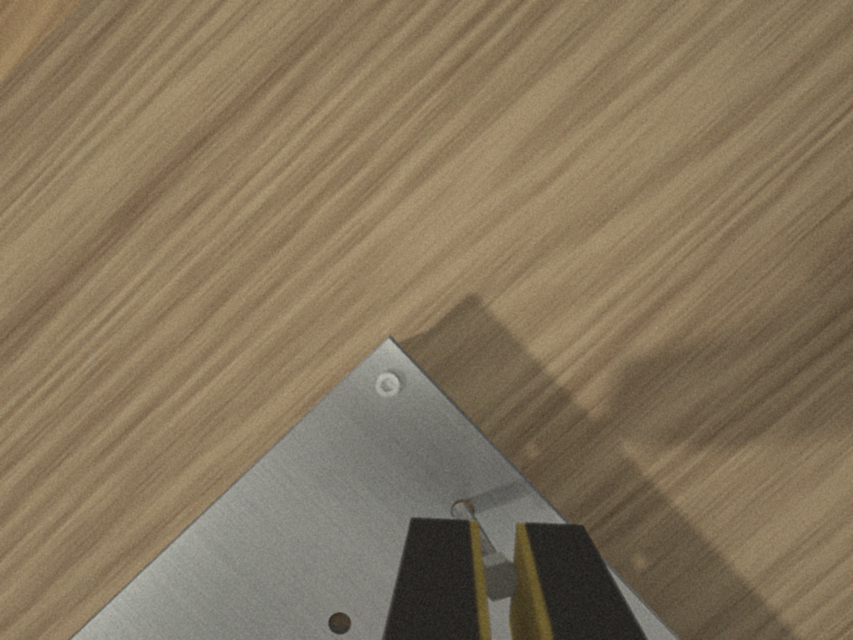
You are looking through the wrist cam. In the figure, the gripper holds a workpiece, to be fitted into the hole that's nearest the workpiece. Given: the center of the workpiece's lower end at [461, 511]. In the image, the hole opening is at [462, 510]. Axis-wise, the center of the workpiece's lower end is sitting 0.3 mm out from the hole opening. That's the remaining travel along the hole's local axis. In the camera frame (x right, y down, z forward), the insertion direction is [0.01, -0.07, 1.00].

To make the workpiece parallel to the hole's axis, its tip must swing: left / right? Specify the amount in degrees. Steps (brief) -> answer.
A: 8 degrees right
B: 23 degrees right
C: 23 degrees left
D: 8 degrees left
Tip at [461, 511]
20 mm back along its center line: [488, 561]
If it were straight, that would be at [468, 572]
The difference has a component of 21.9 px right
At about 7.82 px/mm, that's 21.9 / 7.82 = 2.8 mm
Its rear end leans asin(2.8 / 20) = 8° that way, so its tip points left
Final answer: A
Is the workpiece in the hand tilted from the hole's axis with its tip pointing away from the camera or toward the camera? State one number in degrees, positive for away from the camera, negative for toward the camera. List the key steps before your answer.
Tip at [461, 511]
20 mm back along its center line: [488, 561]
If it were straight, that would be at [468, 572]
The difference has a component of 8.4 px toward the camera
At about 7.57 px/mm, that's 8.4 / 7.57 = 1.1 mm
Its rear end leans asin(1.1 / 20) = 3° that way, so its tip points away from the camera
Final answer: +3
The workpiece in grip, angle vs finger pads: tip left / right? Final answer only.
Left
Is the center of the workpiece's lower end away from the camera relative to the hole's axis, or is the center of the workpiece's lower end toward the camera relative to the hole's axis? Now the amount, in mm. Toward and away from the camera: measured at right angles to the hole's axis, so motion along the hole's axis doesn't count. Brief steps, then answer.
Tip at [461, 511], hole at [462, 510]
Gap along the axis ≈ 0.3 mm
Pushed straight in, it lands at [461, 510]
Its miss has a component of 0.5 px toward the camera
Scale that way ≈ 6.05 px/mm
Offset = 0.5 / 6.05 = 0.1 mm
Final answer: Toward, 0.1 mm
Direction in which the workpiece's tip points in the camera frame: [-0.12, 0.00, 0.99]
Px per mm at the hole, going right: 6.2
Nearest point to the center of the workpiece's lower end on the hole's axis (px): [462, 511]
